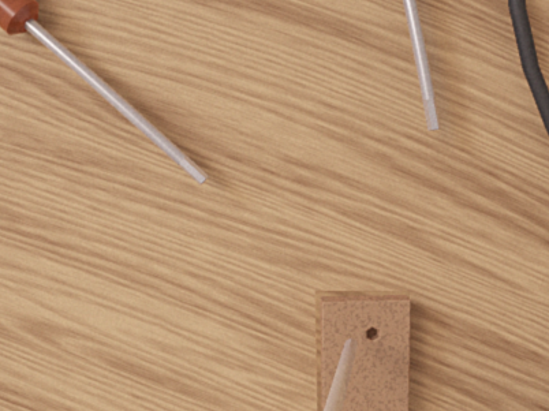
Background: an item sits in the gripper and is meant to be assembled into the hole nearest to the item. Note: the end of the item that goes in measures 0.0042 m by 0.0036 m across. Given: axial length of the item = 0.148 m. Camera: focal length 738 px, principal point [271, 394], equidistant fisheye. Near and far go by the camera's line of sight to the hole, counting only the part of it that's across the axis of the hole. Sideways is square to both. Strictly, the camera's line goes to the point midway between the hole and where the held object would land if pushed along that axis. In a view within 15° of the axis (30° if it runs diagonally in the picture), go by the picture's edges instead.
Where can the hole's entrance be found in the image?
[372, 334]

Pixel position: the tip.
[351, 344]

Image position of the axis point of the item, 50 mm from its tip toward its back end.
[335, 400]

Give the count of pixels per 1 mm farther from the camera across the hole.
3.0

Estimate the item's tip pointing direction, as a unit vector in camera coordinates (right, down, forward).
[0.18, -0.34, 0.92]

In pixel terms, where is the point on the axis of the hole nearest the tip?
[377, 343]

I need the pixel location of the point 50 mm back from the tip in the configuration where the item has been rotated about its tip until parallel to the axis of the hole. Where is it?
[373, 395]

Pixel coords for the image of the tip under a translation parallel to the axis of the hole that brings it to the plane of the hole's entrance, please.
[347, 335]

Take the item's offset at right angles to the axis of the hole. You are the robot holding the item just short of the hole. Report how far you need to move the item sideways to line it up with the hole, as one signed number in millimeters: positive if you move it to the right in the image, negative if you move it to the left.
+7 mm

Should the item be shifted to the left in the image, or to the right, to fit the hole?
It should be shifted to the right.

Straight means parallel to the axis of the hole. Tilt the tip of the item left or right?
Left
